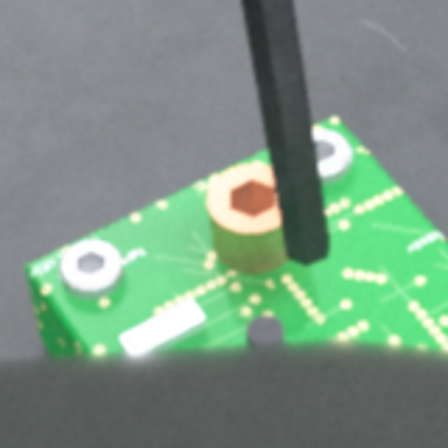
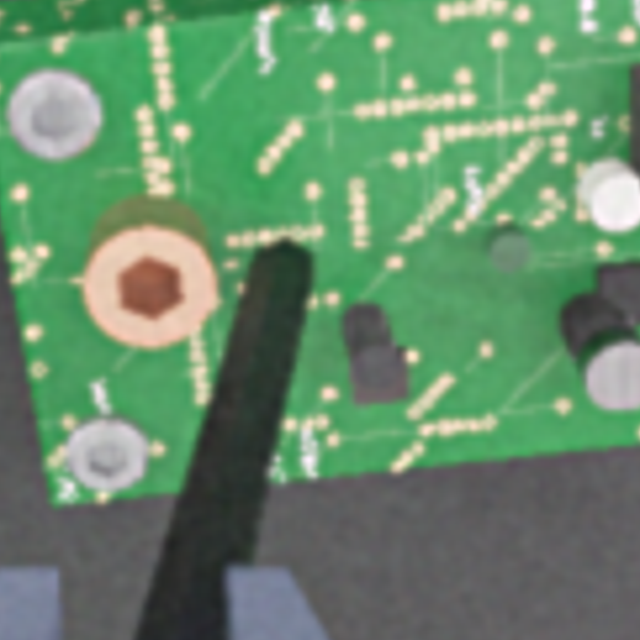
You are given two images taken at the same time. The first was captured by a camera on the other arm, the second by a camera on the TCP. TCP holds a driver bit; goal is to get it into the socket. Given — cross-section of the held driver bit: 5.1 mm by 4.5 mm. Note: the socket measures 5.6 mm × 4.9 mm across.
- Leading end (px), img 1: (309, 252)
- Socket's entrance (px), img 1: (252, 198)
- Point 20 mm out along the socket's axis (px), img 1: (243, 68)
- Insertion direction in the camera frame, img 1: [-0.02, 0.64, 0.77]
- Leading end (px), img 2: (284, 265)
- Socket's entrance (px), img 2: (149, 288)
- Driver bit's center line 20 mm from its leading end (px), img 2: (249, 397)
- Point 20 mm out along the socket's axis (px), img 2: (151, 419)
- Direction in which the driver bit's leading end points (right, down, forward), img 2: [0.19, -0.43, 0.88]
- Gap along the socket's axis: 0.5 mm
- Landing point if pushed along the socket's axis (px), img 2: (284, 262)
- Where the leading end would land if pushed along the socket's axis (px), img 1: (309, 255)

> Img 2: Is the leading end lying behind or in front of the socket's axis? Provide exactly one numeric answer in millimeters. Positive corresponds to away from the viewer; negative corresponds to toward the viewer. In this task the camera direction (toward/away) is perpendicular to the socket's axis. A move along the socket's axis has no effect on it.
-1.0

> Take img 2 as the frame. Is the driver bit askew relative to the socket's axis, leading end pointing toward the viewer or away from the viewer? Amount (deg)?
0.1 degrees toward
